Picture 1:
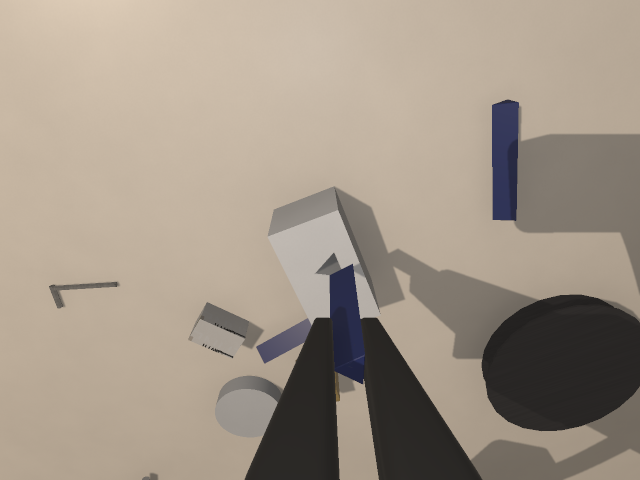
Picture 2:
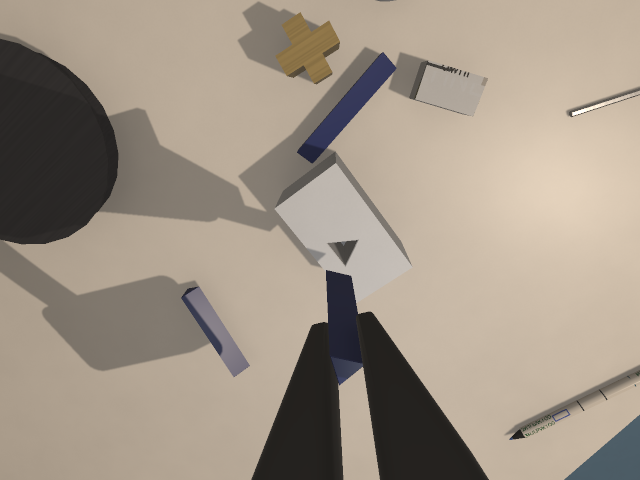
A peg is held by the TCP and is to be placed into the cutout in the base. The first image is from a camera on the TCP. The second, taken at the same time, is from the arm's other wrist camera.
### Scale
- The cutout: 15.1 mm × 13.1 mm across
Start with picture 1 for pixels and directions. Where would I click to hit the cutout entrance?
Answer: (331, 268)

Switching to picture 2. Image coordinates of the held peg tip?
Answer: (336, 279)

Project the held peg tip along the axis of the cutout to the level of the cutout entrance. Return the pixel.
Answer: (336, 263)

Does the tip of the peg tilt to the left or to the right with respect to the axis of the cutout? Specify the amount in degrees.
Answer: 2° left

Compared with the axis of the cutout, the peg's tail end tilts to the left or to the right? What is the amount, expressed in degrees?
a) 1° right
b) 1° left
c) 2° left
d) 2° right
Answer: d

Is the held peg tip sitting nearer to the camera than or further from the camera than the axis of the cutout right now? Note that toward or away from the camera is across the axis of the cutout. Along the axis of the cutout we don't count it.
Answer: Further

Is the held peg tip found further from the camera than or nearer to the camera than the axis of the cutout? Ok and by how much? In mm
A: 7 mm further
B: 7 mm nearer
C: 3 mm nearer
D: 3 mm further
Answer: A

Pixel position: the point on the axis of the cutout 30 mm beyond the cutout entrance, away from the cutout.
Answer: (345, 275)

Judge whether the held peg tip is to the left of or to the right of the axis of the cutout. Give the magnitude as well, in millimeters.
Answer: 4 mm left

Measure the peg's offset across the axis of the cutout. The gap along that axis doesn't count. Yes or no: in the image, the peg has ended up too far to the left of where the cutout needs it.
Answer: Yes

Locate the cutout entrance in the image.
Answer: (343, 250)

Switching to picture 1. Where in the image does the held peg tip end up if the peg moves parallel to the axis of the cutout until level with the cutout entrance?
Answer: (342, 257)

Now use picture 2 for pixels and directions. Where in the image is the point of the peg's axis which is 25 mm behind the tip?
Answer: (339, 307)

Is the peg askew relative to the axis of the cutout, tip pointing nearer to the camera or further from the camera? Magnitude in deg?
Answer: 1° nearer

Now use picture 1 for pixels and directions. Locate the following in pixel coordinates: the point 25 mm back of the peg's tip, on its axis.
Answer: (347, 304)

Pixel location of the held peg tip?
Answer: (344, 275)

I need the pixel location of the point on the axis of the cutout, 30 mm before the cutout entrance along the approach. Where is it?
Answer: (334, 301)

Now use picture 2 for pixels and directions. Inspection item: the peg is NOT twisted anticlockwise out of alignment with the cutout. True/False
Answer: True

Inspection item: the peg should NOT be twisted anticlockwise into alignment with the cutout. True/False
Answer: False

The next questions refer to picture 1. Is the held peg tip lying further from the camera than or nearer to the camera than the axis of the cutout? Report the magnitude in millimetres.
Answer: 6 mm nearer
